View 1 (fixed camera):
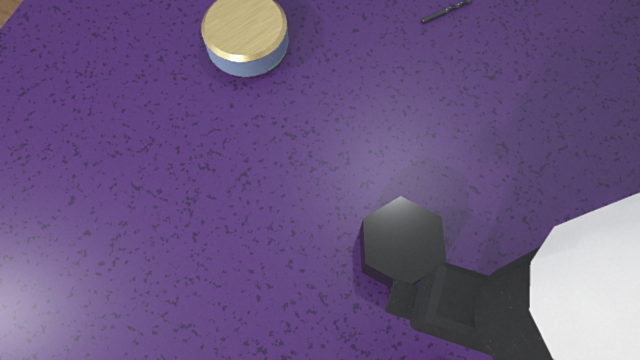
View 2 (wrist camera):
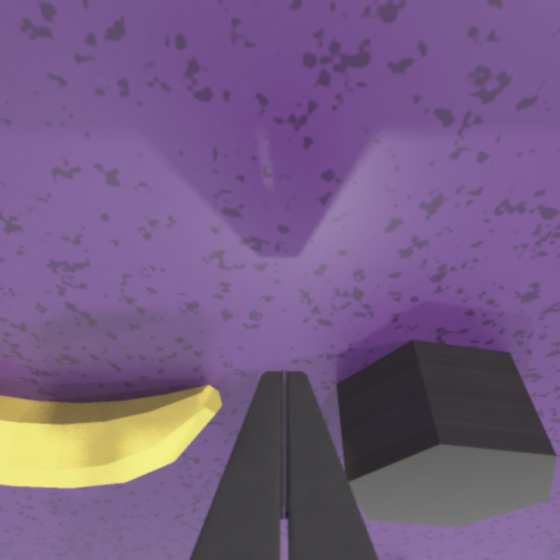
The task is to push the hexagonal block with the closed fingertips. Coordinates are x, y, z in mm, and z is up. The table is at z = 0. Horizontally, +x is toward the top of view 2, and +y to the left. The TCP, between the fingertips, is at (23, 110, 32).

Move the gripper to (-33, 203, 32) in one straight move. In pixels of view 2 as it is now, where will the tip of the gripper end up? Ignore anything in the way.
(27, 462)

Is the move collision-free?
Yes.
